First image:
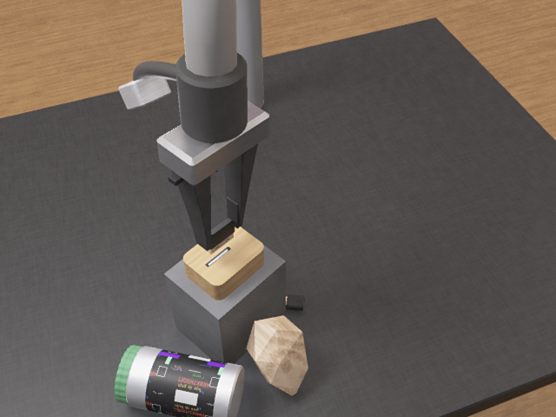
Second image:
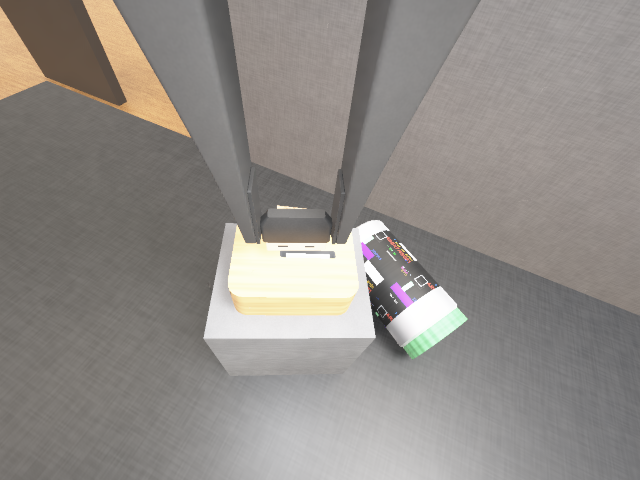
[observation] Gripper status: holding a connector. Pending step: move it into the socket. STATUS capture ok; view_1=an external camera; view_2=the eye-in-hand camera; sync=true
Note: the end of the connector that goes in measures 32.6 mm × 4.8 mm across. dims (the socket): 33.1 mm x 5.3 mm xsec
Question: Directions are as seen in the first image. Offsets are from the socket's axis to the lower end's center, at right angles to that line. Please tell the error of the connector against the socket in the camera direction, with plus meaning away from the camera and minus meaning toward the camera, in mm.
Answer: +6.6 mm
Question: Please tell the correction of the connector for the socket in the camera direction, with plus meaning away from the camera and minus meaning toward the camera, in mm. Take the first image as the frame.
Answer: -6.6 mm
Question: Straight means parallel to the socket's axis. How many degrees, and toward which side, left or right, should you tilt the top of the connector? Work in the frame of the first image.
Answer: 2 degrees, left
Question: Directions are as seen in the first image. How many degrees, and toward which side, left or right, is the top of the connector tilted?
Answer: 2 degrees, right
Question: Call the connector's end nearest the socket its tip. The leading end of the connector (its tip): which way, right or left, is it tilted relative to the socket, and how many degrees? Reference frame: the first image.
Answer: Left, 2°
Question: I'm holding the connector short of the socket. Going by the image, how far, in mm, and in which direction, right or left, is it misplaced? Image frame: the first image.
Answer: 4.3 mm, right
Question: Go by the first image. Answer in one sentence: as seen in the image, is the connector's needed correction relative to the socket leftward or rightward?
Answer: Its needed correction is leftward.
